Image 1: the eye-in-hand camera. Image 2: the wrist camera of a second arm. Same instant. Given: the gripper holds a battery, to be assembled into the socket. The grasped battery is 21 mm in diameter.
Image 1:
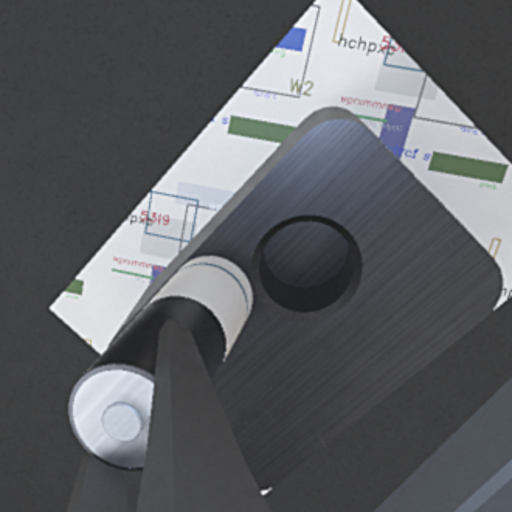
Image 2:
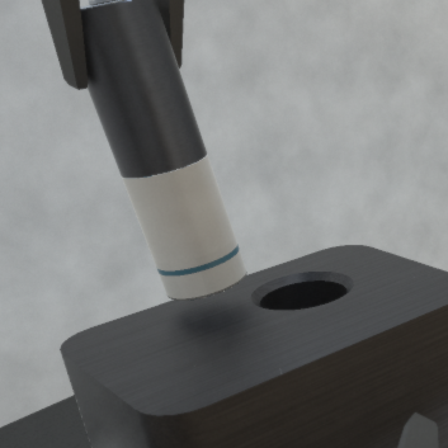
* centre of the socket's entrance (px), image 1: [305, 270]
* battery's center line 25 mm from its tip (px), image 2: [175, 192]
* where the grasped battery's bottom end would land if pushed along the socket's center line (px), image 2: [212, 302]
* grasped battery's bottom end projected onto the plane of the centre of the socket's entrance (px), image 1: [213, 290]
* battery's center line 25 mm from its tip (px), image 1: [187, 330]
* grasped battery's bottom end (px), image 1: [211, 296]
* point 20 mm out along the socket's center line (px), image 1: [305, 292]
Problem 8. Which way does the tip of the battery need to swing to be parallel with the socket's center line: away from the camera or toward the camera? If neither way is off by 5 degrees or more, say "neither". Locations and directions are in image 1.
neither
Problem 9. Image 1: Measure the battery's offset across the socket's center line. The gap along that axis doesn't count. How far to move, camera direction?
9 mm toward the camera.
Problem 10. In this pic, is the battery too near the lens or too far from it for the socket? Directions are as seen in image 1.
Too far
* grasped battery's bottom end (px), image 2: [207, 284]
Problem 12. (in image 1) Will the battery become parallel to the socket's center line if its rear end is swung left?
no
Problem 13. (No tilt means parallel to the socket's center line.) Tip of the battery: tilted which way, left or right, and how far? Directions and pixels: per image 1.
6° to the right
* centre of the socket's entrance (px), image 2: [302, 289]
